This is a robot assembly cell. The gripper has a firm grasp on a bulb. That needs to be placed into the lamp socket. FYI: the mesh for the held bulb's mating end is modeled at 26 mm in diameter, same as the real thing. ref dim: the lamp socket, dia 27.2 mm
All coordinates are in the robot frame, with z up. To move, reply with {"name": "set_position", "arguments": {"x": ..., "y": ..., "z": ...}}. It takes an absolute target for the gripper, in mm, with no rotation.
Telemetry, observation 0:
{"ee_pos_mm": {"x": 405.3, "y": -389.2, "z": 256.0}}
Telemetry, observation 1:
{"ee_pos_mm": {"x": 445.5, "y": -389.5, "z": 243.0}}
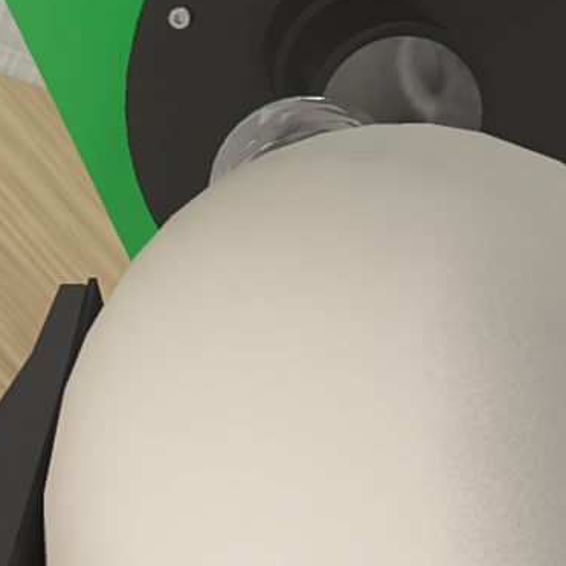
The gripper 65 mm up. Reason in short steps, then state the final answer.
Now at {"x": 445.5, "y": -389.5, "z": 243.0}
Move by {"x": 0.0, "y": 0.0, "z": 65.0}
x: 445.5 + 0.0 = 445.5
y: -389.5 + 0.0 = -389.5
z: 243.0 + 65.0 = 308.0
Answer: {"name": "set_position", "arguments": {"x": 445.5, "y": -389.5, "z": 308.0}}
